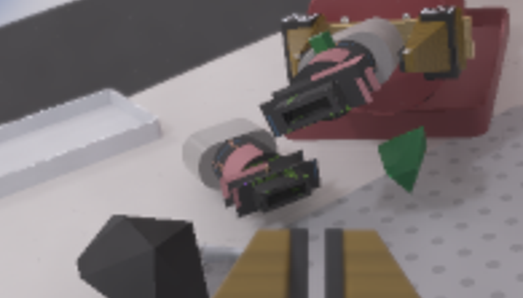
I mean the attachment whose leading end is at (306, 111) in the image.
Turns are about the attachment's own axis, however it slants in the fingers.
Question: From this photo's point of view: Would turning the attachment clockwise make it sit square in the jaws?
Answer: yes
